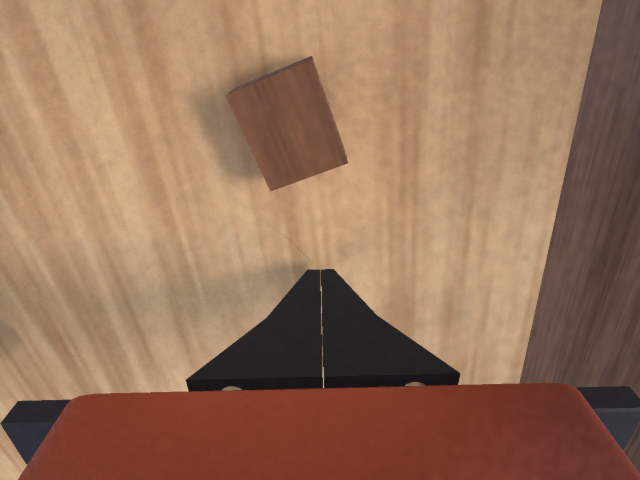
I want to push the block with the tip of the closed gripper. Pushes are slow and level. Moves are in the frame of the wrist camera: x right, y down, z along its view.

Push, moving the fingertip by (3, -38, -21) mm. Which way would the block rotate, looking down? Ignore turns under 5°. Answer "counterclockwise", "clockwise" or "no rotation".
counterclockwise

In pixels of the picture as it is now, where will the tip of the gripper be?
(332, 148)

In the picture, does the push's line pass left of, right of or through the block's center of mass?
Right of it
